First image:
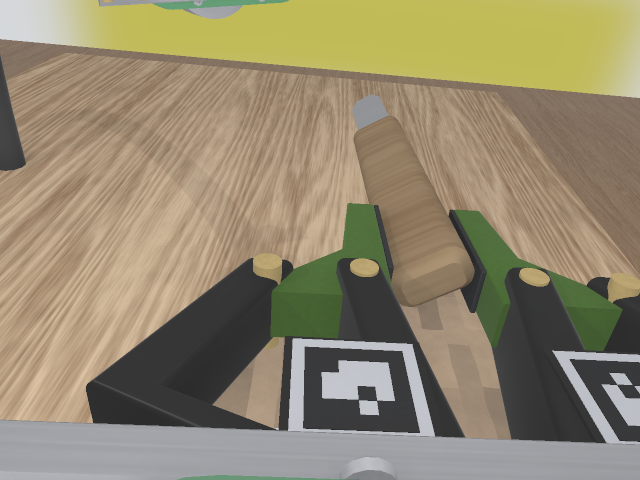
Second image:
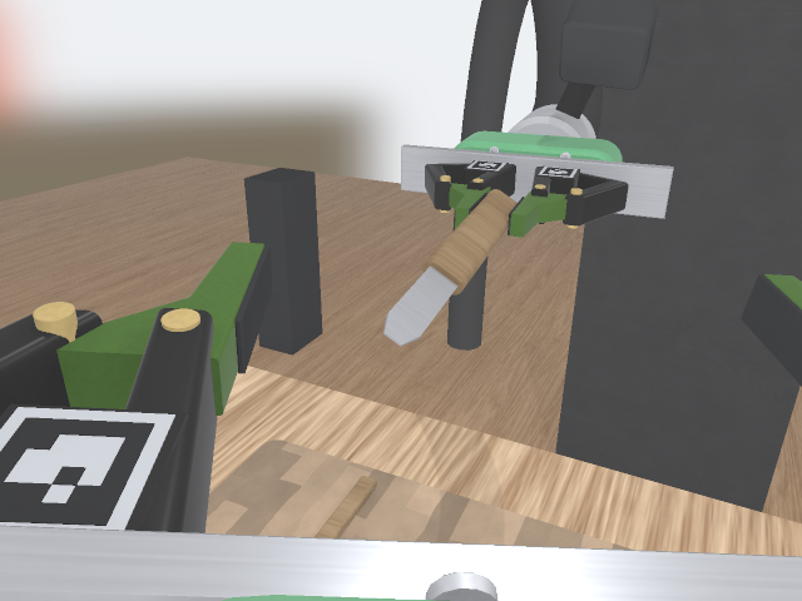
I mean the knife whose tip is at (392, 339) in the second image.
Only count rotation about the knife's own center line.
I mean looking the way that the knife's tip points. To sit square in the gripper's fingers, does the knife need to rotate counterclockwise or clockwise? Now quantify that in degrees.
31 deg clockwise
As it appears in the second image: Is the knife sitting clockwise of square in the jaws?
Yes
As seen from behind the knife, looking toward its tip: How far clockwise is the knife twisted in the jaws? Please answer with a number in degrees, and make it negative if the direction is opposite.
-31
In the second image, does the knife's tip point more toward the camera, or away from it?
Toward
